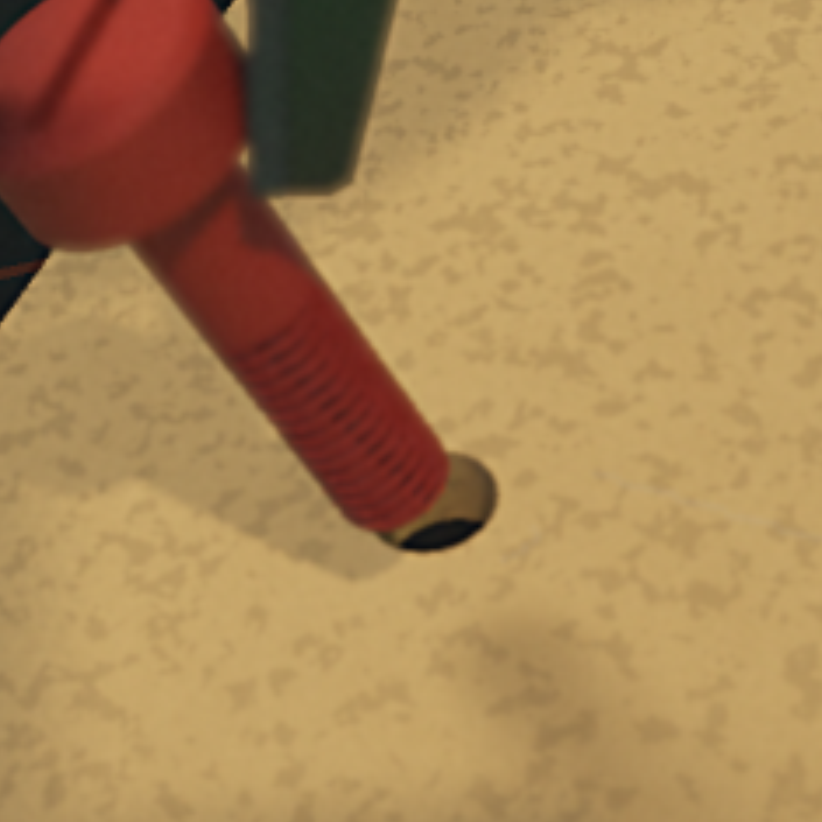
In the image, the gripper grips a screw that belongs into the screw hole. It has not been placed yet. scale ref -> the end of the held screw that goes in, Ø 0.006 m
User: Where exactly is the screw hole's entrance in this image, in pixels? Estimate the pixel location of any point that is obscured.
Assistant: (431, 501)
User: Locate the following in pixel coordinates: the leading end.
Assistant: (395, 482)
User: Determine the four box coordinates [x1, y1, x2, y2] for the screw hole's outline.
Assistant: [364, 450, 499, 553]
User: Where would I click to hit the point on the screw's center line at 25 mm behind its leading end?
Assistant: (128, 129)
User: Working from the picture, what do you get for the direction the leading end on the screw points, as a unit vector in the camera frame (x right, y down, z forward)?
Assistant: [0.48, 0.64, 0.60]
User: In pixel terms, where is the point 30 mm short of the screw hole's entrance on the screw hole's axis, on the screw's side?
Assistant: (304, 42)
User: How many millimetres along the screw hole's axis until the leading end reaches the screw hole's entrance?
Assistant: 9 mm
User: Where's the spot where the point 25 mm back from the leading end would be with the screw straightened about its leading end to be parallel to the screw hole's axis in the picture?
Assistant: (273, 65)
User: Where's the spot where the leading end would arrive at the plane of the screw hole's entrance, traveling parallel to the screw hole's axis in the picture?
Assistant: (428, 597)
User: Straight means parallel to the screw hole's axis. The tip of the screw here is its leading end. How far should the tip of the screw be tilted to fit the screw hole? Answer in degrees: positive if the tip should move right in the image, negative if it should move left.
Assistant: -15°
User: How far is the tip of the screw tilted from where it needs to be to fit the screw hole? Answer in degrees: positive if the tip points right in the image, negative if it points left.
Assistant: +15°
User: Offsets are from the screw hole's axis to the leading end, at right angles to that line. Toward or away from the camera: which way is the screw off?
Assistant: Toward the camera
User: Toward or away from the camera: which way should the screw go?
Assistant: Away from the camera
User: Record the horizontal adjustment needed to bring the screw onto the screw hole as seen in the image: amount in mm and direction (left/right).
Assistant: 1 mm right
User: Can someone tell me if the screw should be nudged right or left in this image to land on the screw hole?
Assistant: It should be nudged right.
